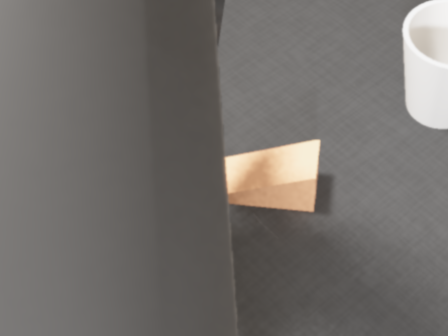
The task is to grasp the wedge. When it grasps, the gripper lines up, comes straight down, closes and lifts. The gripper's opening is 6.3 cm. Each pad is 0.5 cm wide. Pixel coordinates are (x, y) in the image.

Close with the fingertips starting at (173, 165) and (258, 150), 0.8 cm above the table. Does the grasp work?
No
